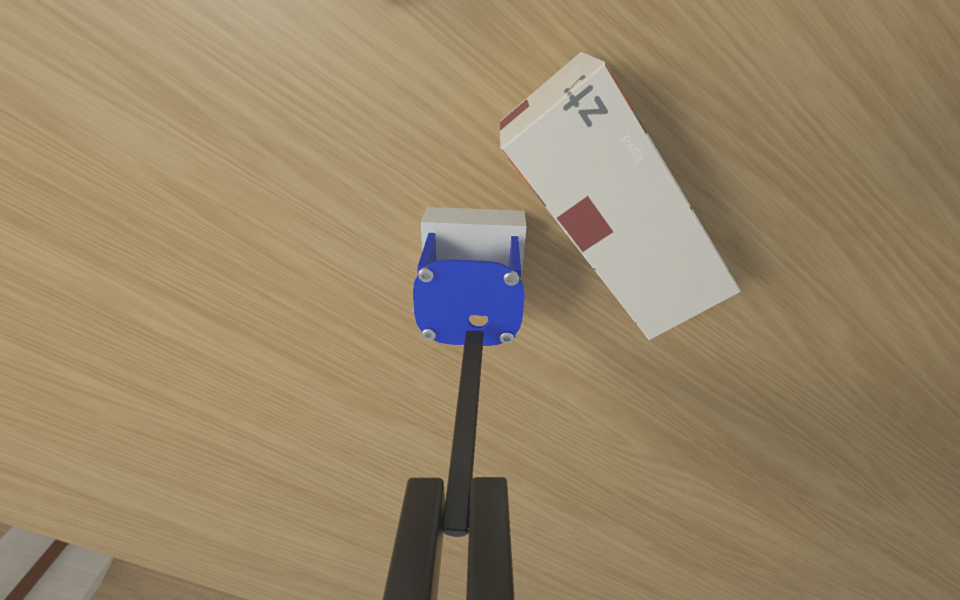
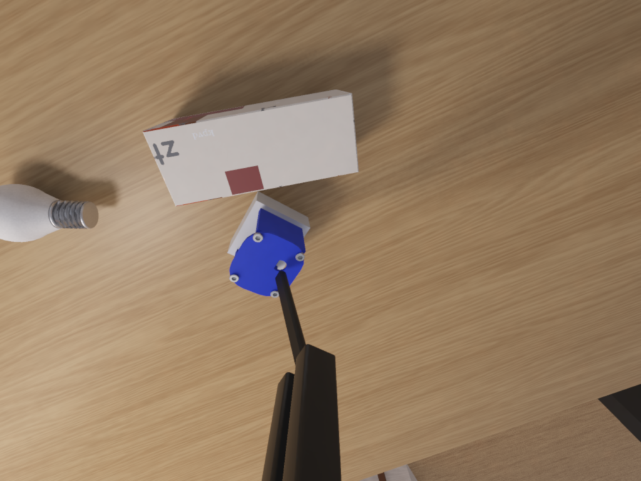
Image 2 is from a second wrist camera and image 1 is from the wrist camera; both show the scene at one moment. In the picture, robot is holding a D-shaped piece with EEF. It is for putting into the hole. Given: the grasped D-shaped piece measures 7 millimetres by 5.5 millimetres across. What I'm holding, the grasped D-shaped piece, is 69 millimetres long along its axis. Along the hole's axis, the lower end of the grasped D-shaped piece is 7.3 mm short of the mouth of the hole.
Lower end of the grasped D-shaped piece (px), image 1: (474,333)

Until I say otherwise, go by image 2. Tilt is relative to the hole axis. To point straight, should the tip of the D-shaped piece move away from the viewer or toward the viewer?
away

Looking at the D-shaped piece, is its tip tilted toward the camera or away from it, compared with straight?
toward
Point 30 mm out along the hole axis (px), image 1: (474,374)
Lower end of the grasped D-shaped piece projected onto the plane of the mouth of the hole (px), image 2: (280,267)

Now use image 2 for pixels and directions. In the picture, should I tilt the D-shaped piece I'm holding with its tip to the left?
No

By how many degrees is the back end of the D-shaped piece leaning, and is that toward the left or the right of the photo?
10°, toward the right.
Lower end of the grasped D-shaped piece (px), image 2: (280,274)

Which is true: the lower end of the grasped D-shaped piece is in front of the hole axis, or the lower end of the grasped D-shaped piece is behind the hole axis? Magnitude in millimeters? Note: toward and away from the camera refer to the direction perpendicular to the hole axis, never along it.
1 mm behind

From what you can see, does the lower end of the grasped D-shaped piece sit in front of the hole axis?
No
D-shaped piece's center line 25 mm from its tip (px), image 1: (469,390)
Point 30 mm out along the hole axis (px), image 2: (280,299)
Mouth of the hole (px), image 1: (478,320)
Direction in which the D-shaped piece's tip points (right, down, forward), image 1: [0.07, -0.71, 0.71]
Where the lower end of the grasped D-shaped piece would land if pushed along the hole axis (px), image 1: (475,321)
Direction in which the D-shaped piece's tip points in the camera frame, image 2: [-0.28, -0.59, 0.76]
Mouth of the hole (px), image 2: (280,265)

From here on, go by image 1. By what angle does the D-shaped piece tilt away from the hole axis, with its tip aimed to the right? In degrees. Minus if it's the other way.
1

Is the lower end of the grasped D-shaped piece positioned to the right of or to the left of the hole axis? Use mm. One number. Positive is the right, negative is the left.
-1

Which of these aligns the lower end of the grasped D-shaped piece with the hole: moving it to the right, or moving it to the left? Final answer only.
Right
